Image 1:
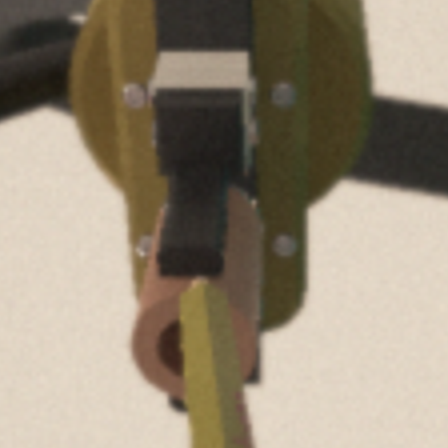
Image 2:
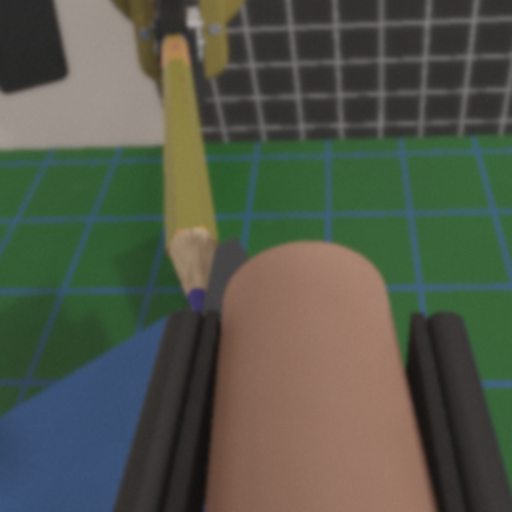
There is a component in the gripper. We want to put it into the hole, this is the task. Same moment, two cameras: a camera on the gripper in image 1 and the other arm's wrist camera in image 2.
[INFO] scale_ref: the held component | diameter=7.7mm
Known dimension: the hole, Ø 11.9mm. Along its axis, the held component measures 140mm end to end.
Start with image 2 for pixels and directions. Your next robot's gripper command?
Swing the component's tail end 10 degrees right and 7 degrees toward the camera, pivoting on its leading end. Shift the component 13.4 mm right and 2.6 mm toward the camera. Then slide it straight in.
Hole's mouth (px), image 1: [193, 348]
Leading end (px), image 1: [199, 277]
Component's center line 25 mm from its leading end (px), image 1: [206, 334]
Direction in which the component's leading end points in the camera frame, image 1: [-0.10, -0.37, 0.92]
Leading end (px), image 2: [198, 312]
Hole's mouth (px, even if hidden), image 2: [305, 305]
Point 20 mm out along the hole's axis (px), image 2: [298, 202]
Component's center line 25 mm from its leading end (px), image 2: [188, 207]
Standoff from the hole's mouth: 1.2 mm
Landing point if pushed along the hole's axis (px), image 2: [197, 320]
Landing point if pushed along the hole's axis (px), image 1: [200, 273]
